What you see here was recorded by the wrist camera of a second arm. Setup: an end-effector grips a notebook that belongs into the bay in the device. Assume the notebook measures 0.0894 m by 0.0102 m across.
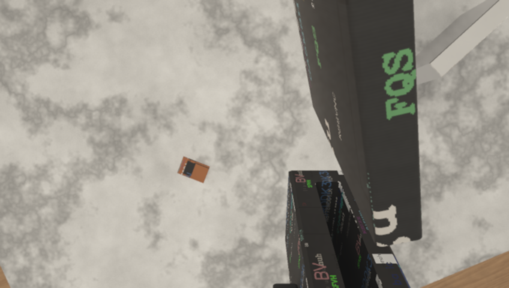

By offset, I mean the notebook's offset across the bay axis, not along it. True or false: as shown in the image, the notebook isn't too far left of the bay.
False
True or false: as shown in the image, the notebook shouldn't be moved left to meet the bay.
True
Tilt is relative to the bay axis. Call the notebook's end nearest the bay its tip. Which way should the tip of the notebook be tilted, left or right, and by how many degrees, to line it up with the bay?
Left, 13 degrees
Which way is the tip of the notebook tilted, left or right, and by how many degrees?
Right, 13 degrees
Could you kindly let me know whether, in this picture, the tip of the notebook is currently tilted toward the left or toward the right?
The tip is tilted toward the right.
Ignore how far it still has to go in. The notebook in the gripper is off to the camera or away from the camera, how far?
Away from the camera, 17.3 mm.
